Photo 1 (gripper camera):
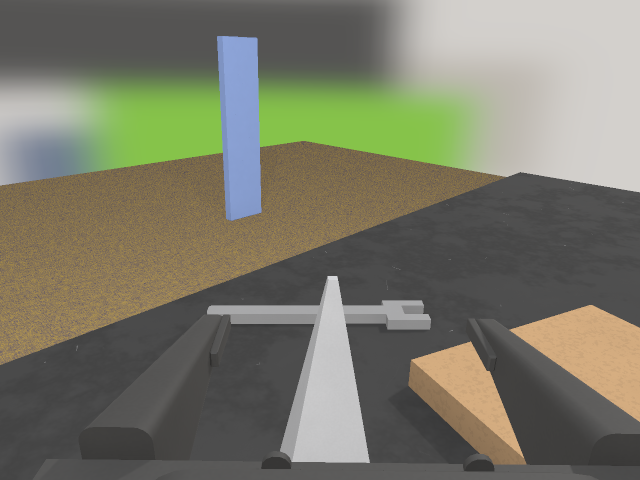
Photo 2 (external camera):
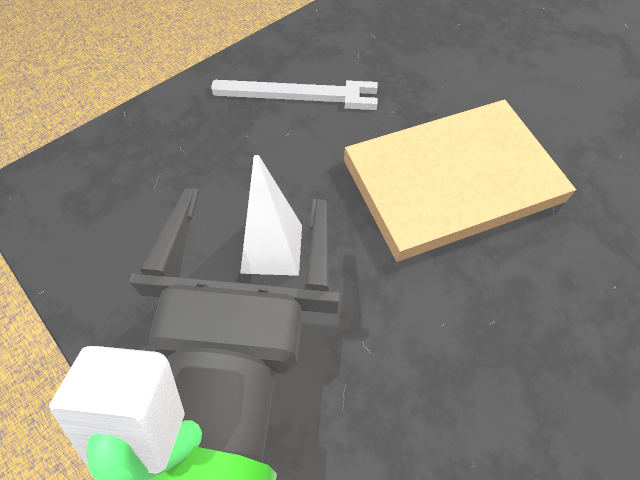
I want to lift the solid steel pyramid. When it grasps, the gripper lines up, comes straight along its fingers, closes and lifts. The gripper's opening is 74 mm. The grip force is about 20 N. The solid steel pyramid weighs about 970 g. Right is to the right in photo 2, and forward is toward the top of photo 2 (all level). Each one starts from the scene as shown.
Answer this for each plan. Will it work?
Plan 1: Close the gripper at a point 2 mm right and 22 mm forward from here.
No.
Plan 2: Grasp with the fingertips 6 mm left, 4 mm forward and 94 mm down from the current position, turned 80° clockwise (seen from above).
No.
